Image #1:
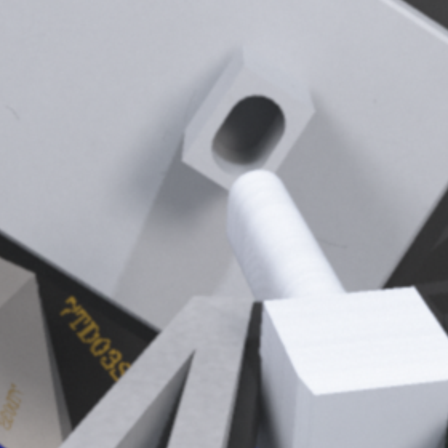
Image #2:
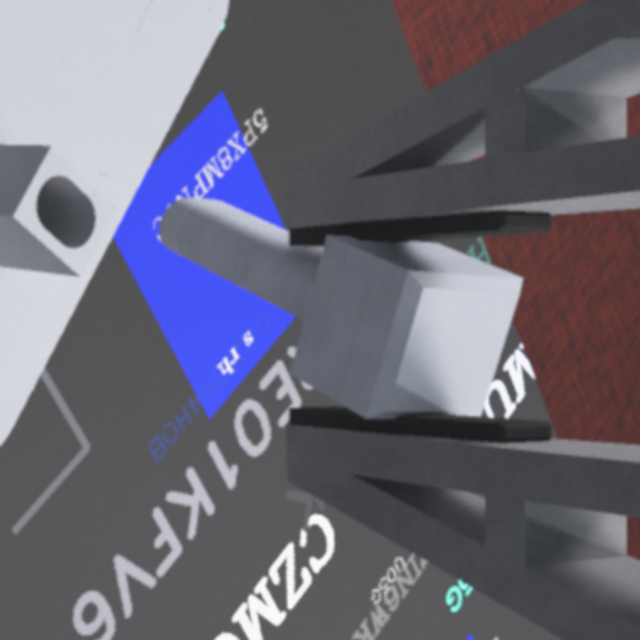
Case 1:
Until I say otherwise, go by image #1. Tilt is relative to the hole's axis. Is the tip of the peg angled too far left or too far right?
Too far left
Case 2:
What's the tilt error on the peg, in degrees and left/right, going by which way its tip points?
13° left
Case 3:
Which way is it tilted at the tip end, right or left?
left
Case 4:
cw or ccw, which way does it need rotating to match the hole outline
cw
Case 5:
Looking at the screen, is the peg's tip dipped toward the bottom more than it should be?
No
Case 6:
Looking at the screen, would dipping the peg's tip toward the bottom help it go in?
Yes
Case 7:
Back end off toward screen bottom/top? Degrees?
Toward screen bottom, 11°
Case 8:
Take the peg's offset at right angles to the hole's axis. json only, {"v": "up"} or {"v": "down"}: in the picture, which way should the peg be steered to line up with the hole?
{"v": "up"}
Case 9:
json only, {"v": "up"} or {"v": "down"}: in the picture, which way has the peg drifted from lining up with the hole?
{"v": "down"}
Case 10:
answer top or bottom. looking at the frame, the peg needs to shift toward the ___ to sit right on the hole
top
